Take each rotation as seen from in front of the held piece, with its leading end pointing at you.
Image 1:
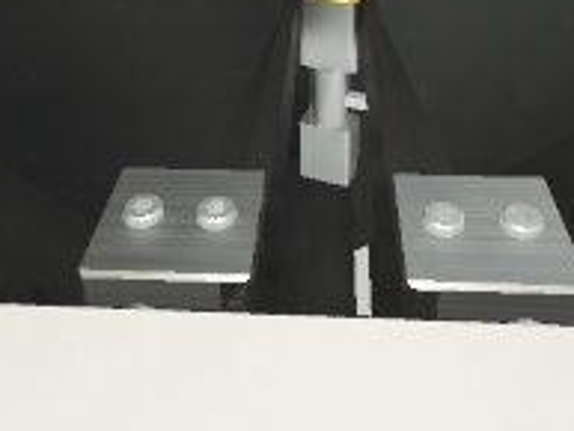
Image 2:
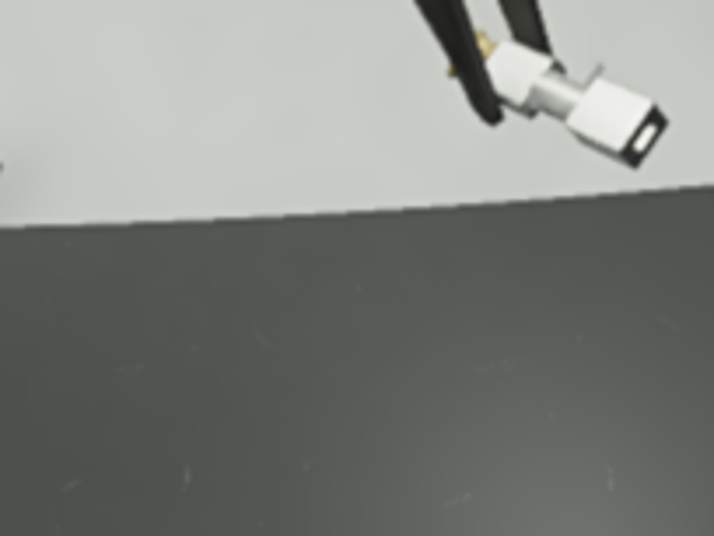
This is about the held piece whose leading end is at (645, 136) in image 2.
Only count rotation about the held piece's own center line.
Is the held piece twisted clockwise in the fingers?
No
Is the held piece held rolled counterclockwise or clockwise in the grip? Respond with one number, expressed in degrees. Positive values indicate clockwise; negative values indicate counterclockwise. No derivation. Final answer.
-18
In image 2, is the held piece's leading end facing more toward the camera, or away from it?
Toward
